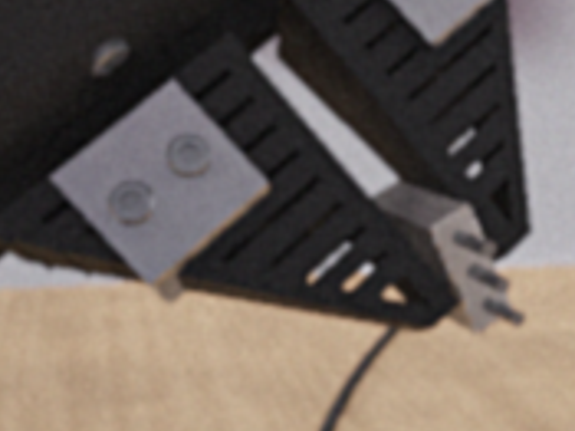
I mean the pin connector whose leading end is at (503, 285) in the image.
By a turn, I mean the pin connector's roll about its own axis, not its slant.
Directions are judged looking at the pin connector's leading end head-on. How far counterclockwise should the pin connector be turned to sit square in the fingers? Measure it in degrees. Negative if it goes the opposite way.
11.9
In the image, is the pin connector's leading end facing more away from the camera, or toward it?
Toward
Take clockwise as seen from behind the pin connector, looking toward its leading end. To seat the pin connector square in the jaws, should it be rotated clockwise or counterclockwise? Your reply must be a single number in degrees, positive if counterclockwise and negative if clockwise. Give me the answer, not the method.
-11.9
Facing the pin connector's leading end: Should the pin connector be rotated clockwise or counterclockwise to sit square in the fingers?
Counterclockwise
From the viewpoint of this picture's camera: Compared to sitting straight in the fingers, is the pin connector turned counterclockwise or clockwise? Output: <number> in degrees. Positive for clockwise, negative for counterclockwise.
11.9
